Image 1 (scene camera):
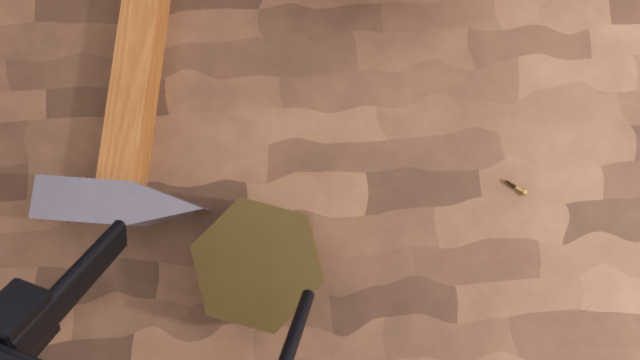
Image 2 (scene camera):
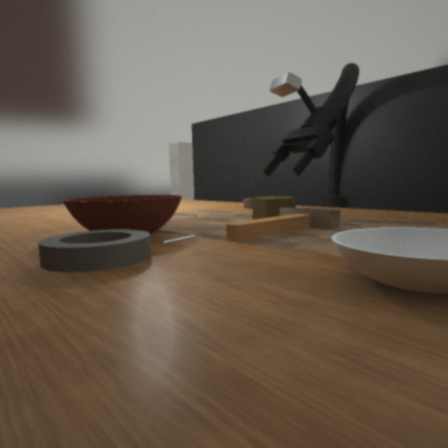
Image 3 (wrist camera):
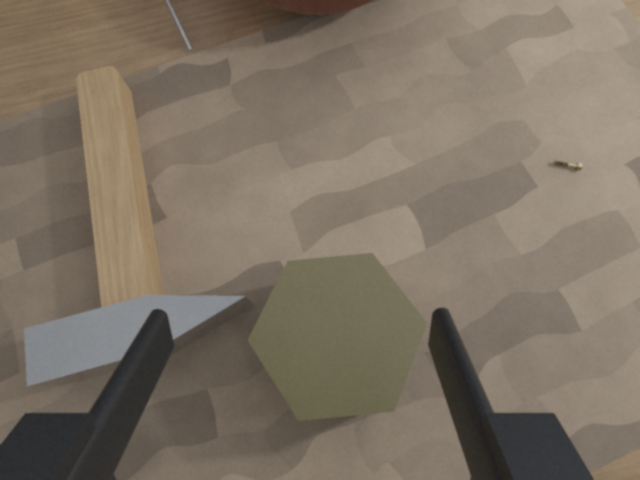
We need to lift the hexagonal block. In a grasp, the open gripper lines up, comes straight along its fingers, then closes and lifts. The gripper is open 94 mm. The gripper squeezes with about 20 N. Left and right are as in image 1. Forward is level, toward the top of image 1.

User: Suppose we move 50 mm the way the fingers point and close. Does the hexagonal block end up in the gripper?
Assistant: No.
